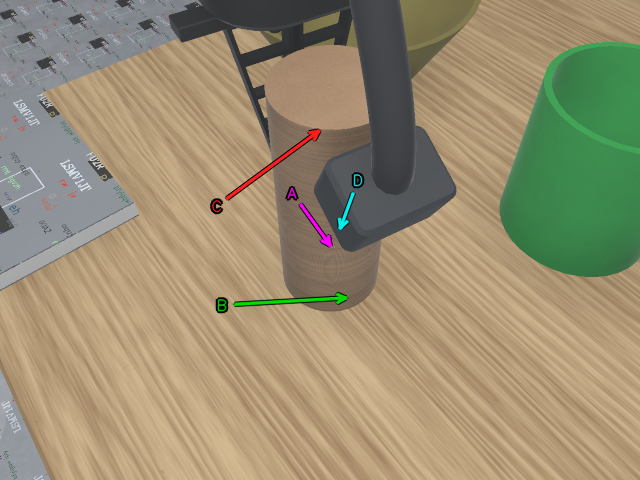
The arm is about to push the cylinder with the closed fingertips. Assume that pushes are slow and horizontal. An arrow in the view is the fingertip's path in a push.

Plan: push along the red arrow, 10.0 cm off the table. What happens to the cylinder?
It starts to tip over.
